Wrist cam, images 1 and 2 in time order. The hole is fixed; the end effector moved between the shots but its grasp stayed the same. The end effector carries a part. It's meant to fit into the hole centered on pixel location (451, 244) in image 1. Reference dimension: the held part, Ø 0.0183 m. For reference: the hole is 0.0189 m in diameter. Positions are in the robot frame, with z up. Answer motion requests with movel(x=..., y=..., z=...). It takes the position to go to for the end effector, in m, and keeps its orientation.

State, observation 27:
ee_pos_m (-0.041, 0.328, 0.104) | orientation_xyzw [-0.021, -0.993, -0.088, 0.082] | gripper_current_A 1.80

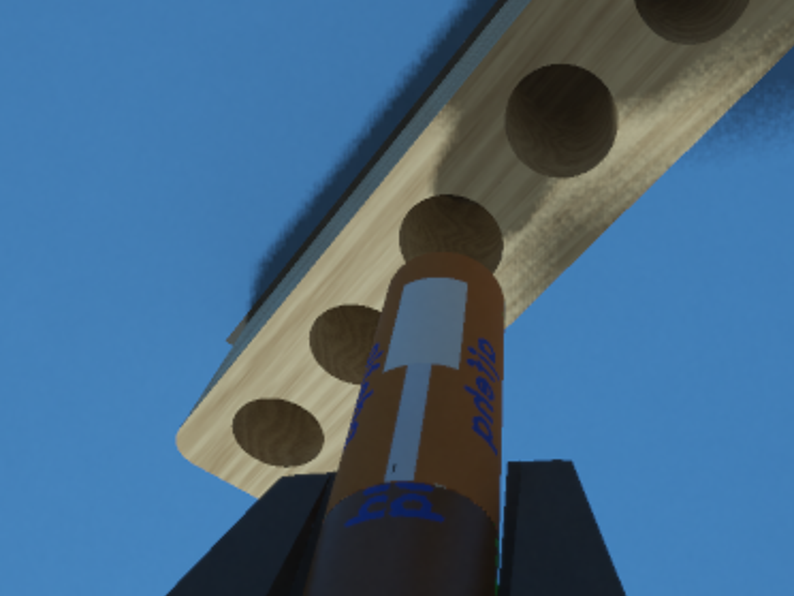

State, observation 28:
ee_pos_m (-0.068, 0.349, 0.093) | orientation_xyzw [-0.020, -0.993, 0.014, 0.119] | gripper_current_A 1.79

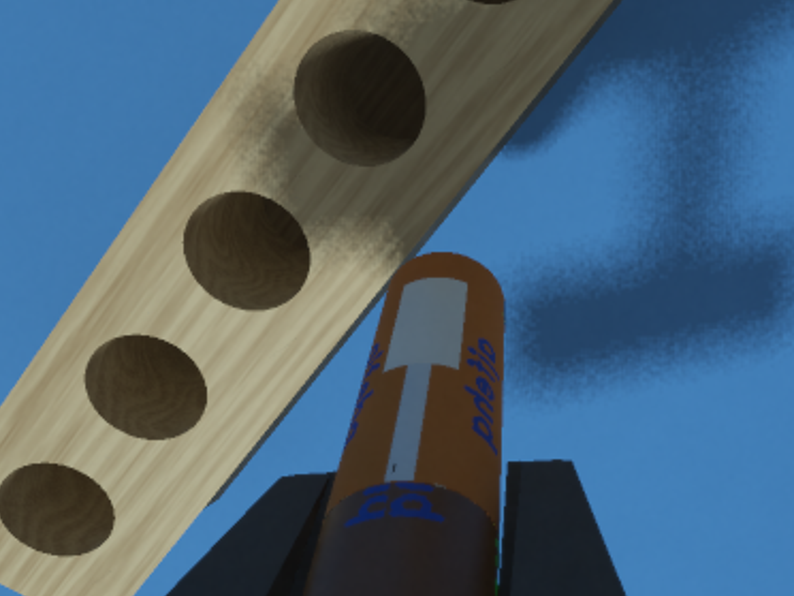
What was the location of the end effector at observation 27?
(-0.041, 0.328, 0.104)
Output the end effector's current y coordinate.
0.349
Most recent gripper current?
1.79 A
